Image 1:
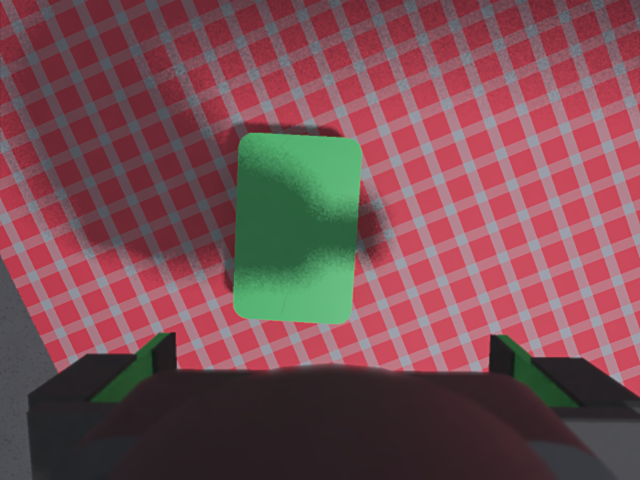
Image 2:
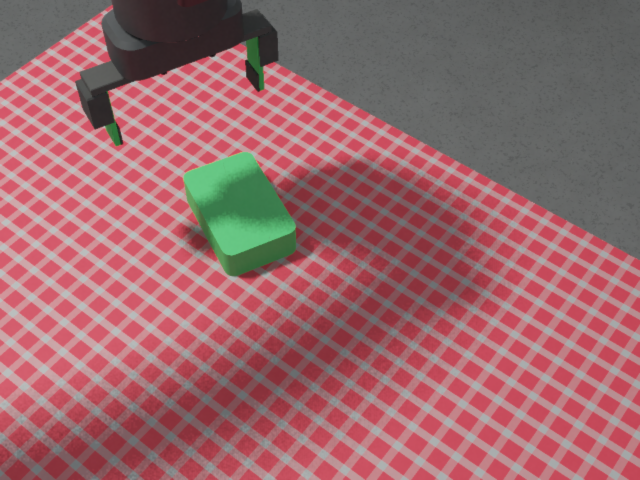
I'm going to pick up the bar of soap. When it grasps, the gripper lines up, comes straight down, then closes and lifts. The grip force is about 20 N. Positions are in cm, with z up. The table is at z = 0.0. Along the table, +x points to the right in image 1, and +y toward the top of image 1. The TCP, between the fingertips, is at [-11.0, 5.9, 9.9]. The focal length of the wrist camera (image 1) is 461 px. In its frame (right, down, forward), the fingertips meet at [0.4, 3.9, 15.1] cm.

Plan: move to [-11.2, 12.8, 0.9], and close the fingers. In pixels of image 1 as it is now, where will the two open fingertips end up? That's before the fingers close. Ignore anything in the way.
[228, 161] and [430, 160]

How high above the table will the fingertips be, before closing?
0.9 cm

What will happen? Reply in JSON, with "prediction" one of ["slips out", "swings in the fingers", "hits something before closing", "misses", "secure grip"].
{"prediction": "secure grip"}
